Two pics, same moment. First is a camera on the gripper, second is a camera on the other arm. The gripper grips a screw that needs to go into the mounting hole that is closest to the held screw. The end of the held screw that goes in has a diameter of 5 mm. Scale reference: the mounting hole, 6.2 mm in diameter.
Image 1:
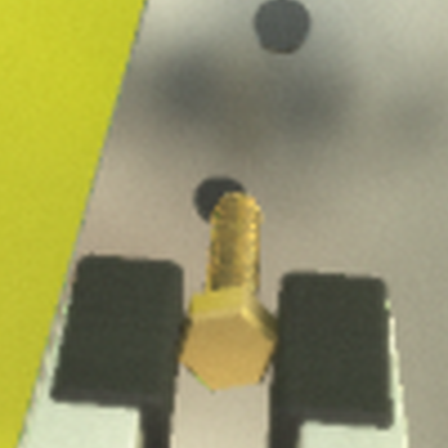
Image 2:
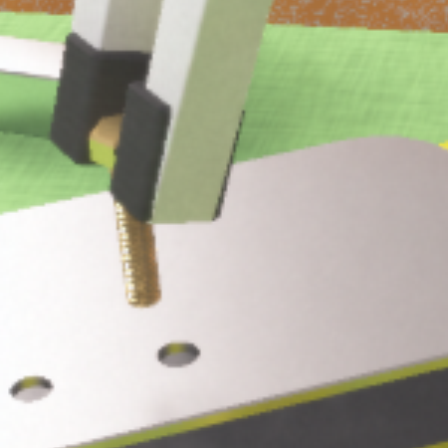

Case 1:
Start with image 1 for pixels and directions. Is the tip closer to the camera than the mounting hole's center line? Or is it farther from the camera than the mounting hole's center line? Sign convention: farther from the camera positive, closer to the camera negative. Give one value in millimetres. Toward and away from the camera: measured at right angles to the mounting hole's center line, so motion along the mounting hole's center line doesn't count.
-3.3
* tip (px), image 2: (144, 298)
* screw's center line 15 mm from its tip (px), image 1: (231, 286)
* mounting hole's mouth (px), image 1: (220, 201)
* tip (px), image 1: (237, 214)
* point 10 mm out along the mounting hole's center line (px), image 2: (171, 295)
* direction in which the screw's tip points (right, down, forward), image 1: [0.03, -0.46, 0.89]
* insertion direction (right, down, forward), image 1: [0.03, -0.46, 0.89]
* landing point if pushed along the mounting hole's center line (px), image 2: (151, 355)
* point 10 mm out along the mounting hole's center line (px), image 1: (215, 242)
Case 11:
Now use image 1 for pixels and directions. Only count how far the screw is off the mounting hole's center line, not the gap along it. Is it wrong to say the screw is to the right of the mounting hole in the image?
No
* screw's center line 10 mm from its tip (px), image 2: (136, 236)
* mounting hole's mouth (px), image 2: (178, 354)
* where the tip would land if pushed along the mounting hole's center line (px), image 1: (240, 176)
